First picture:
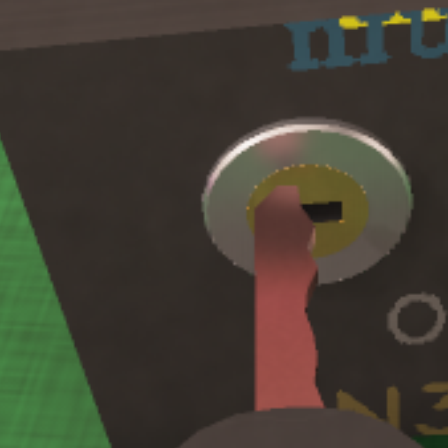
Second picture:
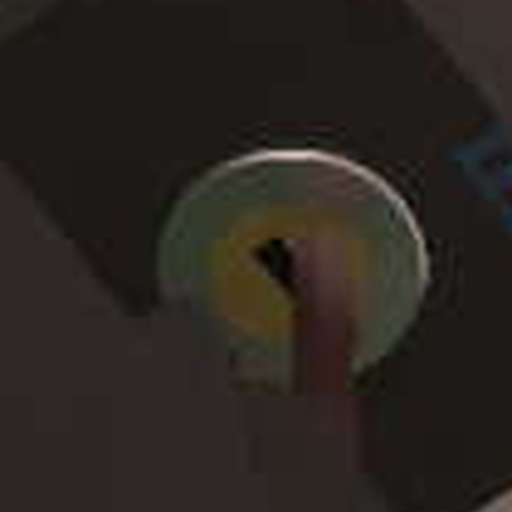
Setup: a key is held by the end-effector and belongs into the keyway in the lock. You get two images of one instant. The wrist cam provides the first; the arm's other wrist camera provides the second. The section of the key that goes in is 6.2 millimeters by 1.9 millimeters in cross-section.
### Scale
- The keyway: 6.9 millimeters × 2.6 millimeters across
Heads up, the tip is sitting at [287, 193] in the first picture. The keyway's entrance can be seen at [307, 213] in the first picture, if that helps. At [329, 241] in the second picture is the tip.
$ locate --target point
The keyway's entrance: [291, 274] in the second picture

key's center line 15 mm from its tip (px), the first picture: [291, 309]
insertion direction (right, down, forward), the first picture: [-0.01, -0.83, 0.55]
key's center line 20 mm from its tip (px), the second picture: [329, 396]
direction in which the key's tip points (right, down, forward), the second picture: [-0.01, -0.30, 0.95]
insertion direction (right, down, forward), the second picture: [-0.01, -0.30, 0.95]
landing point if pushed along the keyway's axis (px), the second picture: [329, 224]
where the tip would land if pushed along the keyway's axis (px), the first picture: [287, 175]
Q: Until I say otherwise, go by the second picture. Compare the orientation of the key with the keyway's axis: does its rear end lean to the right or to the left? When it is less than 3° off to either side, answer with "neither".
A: neither
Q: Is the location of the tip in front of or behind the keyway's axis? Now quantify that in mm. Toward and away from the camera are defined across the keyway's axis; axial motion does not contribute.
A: in front, 4.3 mm
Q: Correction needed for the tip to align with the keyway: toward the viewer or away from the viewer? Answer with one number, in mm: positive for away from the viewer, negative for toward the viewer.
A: 4.3
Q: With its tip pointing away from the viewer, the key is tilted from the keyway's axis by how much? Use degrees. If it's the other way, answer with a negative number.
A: 0
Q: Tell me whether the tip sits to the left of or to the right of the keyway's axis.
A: right
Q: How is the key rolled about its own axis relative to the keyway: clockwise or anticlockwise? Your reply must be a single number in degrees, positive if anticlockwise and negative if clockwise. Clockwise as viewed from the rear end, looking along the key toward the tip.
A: -4
